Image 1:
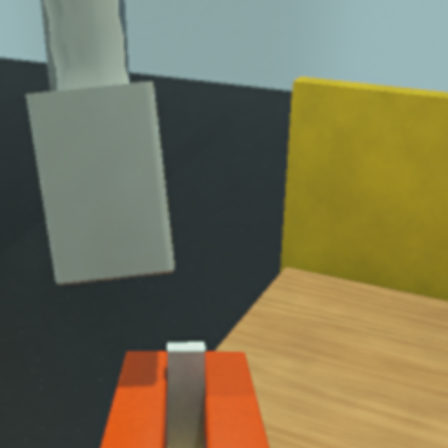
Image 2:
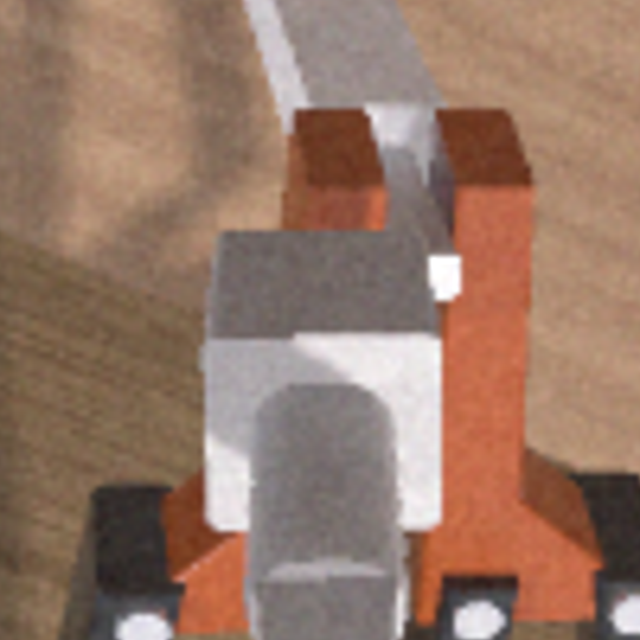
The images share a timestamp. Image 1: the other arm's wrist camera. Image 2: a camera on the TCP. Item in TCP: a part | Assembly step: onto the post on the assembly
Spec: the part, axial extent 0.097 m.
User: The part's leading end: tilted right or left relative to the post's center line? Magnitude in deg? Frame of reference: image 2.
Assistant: right, 5 degrees
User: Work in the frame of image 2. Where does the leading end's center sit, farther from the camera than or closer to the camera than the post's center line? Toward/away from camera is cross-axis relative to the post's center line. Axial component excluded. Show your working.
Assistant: Image 2: leading end at (322, 316), post at (424, 277)
Image 1: leading end at (118, 270), post at (185, 346)
Let g be the gap along the axis, d the offset away from image 2's camera, and s the offset to the right in image 2
s ≈ -8.7 mm
In image 2 it looks -0.2 mm out along the axis: 0.4 g + 0.92 d + 0.05 s = -0.2
In image 1 it looks 11.1 mm out along the axis: 0.94 g - 0.32 d + 0.11 s = 11.1
Solving: g = 11.2 mm, d = -4.6 mm
So: closer
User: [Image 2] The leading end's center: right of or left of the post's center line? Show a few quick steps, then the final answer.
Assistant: Leading end at (322, 316), post at (424, 277)
Gap along the axis ≈ 11.3 mm
Pushed straight on, it lands at (306, 262)
Its miss has a component of 107.0 px left
Scale that way ≈ 12.26 px/mm
Offset = 107.0 / 12.26 = 8.7 mm
So: left
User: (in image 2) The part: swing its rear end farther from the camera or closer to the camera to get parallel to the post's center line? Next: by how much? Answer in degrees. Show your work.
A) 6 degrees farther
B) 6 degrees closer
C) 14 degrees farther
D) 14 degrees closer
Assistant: Leading end at (322, 316)
50 mm back along its center line: (326, 592)
If it were straight, that would be at (416, 637)
The difference has a component of 69.0 px closer to the camera
At about 14.43 px/mm, that's 69.0 / 14.43 = 4.8 mm
Its rear end leans asin(4.8 / 50) = 6° that way, so its leading end points farther from the camera
So: A
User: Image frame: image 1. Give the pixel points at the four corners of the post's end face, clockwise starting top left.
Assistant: (167, 343), (203, 342), (205, 350), (167, 350)
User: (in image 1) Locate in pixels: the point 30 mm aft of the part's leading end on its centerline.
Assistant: (88, 50)
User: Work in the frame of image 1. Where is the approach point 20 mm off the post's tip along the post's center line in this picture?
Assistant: (185, 211)
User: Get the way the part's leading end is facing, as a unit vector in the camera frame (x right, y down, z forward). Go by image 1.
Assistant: [0.10, 0.96, 0.25]
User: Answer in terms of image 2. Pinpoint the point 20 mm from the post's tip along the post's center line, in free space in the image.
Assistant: (464, 376)
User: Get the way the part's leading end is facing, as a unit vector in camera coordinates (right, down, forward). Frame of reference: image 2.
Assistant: [-0.05, -0.44, 0.90]
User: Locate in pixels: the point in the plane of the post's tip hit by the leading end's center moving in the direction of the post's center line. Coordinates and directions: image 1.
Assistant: (120, 343)
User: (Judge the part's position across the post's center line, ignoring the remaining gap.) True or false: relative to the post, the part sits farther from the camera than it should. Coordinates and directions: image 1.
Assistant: True
